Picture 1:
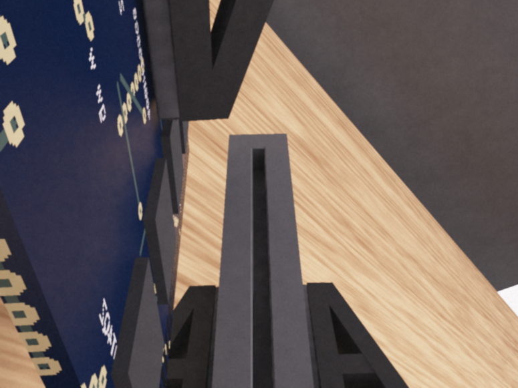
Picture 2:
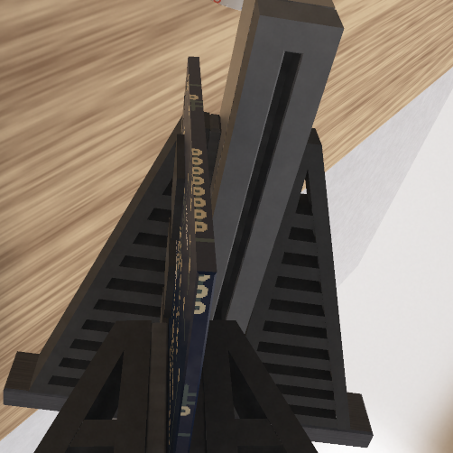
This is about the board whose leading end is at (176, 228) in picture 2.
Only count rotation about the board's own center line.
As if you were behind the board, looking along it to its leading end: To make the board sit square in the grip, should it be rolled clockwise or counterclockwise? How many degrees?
5 degrees counterclockwise
